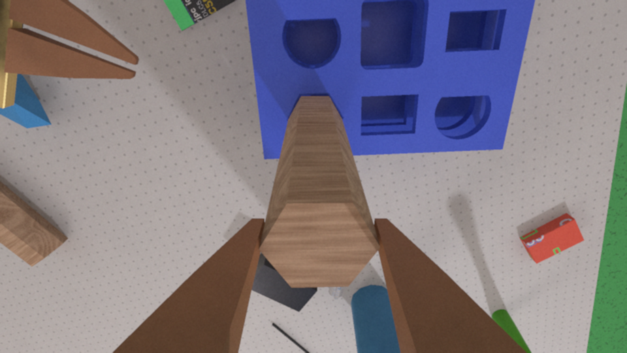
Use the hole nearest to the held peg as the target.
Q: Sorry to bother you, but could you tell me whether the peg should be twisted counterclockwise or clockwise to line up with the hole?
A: Counterclockwise
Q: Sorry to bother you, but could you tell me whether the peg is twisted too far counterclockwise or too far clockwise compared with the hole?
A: Clockwise
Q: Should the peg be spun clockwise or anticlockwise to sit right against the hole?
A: anticlockwise
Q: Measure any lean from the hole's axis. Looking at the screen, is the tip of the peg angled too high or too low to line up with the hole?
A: Too high
